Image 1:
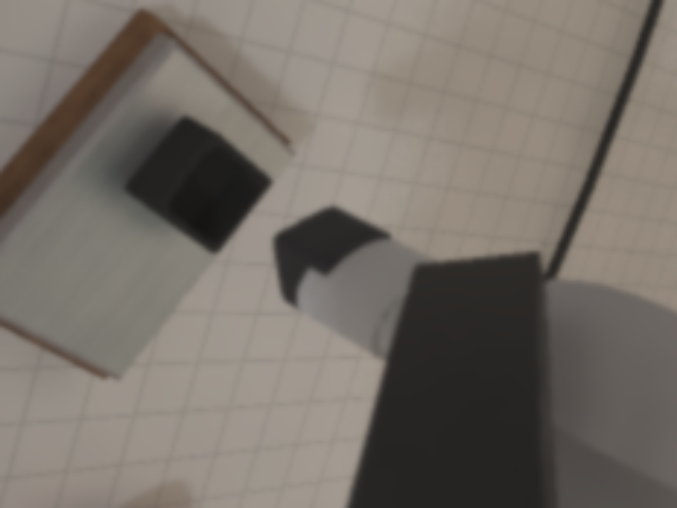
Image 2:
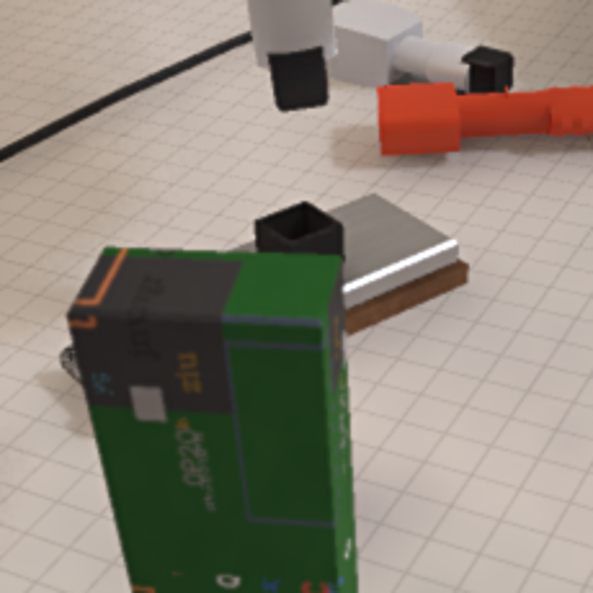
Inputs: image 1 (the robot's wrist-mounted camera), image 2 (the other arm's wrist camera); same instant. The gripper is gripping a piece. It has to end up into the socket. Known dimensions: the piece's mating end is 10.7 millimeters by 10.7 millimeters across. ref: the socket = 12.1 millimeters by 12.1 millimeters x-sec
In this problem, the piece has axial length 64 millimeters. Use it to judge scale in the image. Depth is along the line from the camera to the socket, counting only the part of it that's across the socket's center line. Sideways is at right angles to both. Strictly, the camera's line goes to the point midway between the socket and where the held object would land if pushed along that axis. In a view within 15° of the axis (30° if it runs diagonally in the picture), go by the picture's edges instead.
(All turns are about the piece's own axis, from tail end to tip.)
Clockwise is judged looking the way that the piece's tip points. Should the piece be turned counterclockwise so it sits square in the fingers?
yes
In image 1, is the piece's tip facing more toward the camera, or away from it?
away
